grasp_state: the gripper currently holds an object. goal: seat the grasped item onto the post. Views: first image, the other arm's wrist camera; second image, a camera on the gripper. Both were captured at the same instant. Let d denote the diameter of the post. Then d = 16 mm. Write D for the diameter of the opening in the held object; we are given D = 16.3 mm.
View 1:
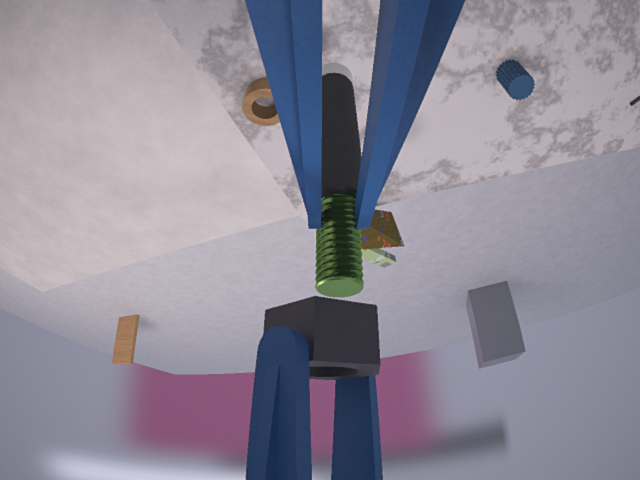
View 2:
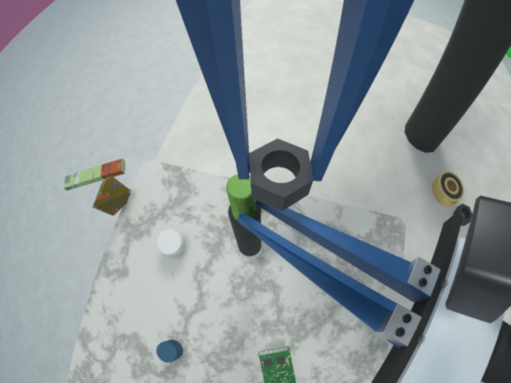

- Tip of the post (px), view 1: (339, 289)
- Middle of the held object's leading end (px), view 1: (324, 317)
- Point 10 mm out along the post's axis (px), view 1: (340, 319)
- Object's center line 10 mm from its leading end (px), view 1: (323, 357)
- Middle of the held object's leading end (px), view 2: (278, 182)
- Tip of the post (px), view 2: (240, 185)
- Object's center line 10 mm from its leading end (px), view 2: (280, 170)
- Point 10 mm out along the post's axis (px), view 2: (239, 175)
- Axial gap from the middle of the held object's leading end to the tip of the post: 16.0 mm
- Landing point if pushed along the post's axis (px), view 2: (277, 197)
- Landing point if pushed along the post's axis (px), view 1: (324, 260)
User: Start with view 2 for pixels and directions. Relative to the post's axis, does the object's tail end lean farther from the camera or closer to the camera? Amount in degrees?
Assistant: 0°
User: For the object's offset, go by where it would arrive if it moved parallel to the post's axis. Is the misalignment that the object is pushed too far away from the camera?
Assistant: No
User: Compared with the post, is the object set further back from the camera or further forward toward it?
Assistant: Further forward
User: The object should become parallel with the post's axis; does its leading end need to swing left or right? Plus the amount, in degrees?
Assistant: 0°
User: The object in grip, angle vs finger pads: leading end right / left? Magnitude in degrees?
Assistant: 0°
